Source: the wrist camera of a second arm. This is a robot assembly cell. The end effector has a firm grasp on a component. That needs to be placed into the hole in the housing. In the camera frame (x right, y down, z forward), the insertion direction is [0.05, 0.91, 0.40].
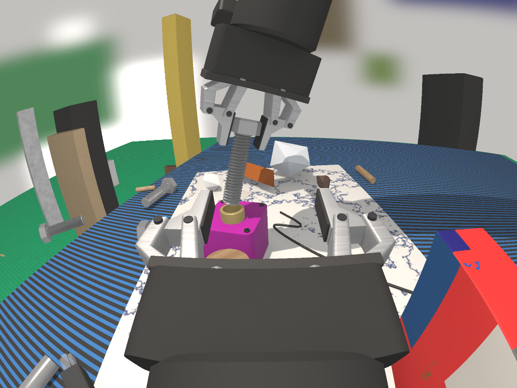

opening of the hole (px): (231, 208)
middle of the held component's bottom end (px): (230, 202)
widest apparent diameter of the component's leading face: 16 px
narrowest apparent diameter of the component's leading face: 6 px
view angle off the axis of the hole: 62.5°
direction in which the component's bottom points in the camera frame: [-0.20, 0.94, 0.27]
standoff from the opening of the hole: 5.5 mm
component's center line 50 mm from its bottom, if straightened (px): (225, 147)
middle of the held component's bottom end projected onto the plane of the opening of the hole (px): (231, 207)

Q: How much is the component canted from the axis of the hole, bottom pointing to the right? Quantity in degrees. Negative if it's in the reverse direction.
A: -15.0

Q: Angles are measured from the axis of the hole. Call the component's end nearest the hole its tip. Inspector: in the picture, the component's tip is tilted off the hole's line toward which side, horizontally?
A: Left

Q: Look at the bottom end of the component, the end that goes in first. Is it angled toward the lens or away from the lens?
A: toward
